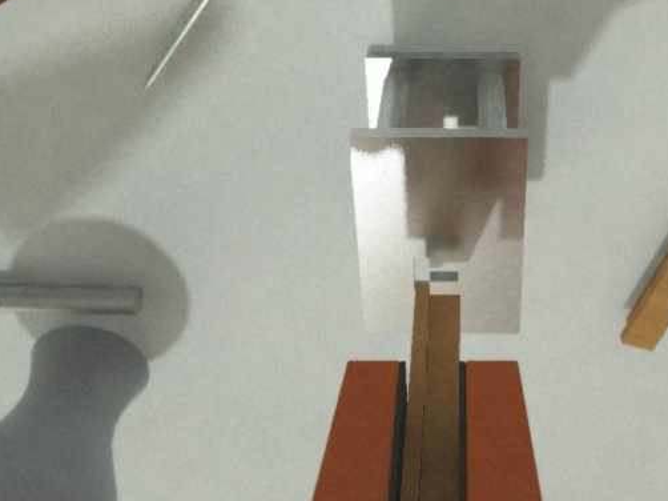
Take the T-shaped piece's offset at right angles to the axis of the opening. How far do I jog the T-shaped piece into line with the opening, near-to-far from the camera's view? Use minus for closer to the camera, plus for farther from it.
+1 mm
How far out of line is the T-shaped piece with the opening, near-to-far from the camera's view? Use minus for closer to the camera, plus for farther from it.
-1 mm
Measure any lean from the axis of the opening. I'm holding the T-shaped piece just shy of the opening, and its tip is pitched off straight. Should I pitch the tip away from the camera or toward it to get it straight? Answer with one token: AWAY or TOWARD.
TOWARD
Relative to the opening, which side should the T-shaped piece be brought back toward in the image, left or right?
Left
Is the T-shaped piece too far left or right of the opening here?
right
